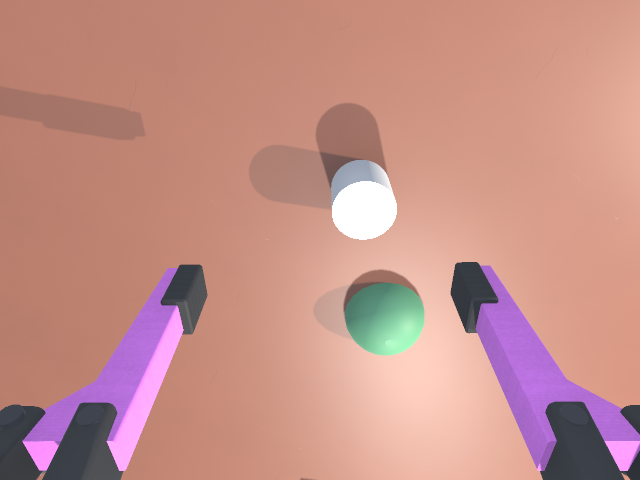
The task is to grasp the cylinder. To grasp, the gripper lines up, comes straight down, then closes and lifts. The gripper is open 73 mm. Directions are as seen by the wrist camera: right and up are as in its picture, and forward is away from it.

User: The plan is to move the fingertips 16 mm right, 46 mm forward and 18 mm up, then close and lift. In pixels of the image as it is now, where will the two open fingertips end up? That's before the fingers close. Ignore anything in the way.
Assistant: (275, 225) and (457, 223)

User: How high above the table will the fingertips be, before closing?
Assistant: 31 mm

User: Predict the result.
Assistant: The fingers miss it, and close on air.
